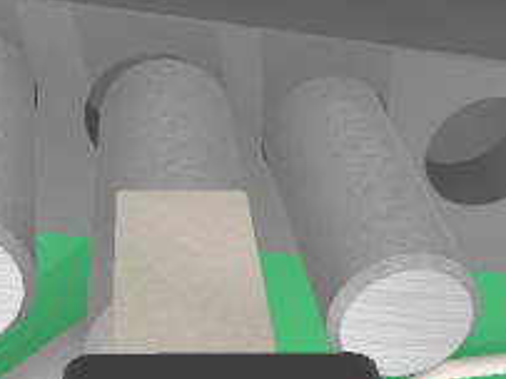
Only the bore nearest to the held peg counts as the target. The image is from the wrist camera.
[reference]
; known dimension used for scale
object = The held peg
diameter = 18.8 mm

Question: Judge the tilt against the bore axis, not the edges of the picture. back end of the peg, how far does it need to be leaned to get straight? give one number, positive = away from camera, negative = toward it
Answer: +4°

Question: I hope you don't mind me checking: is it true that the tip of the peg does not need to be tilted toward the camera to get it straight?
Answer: No

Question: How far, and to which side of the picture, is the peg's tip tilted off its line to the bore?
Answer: 4° to the right

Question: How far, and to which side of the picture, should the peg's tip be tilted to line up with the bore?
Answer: 4° to the left

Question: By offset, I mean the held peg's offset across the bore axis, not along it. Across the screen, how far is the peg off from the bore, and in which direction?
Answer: 2 mm to the right

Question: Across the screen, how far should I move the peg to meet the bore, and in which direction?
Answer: 2 mm to the left

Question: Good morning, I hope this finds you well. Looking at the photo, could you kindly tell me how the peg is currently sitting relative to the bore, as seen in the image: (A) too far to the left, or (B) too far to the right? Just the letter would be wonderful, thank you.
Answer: B
